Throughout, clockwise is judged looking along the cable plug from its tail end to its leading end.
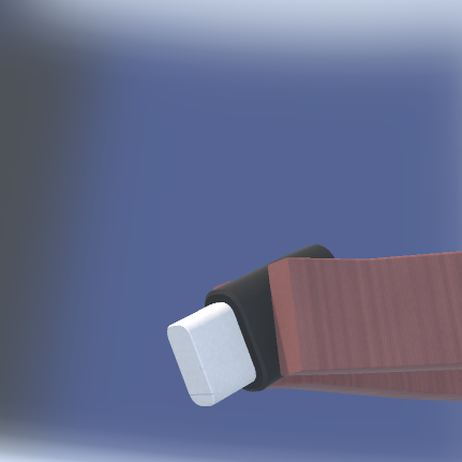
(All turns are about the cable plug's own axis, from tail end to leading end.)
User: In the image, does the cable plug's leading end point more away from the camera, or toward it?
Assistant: Toward
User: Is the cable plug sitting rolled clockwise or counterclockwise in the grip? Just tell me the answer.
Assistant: Counterclockwise
